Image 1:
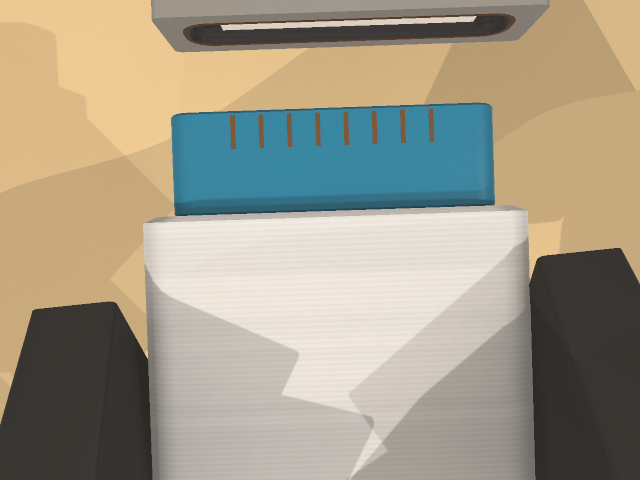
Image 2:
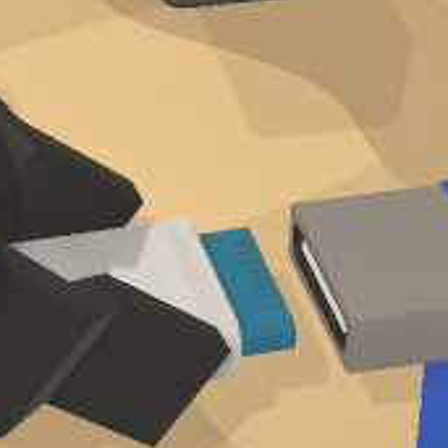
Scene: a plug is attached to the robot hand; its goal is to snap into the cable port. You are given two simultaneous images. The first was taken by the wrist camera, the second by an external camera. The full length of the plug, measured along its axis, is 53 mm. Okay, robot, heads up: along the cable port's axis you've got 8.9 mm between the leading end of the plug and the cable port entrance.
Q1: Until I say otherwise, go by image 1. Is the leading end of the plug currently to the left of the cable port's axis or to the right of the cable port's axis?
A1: Left

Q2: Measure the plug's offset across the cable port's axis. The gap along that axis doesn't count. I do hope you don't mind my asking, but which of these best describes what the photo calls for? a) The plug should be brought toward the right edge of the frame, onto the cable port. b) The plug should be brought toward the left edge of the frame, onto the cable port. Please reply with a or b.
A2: a

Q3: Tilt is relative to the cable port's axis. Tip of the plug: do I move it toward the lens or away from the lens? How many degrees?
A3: Away from the lens, 1.5°

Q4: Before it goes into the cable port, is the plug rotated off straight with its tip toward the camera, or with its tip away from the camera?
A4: It's rotated with its tip toward the camera.
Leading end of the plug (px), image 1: (331, 112)
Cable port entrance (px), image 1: (348, 30)
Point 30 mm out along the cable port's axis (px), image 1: (357, 303)
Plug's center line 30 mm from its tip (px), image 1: (340, 384)
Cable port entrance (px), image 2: (319, 287)
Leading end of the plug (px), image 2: (270, 286)
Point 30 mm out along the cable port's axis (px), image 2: (166, 306)
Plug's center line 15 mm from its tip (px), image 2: (194, 298)
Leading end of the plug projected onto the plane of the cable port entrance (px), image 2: (315, 280)
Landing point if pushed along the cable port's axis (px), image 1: (328, 31)
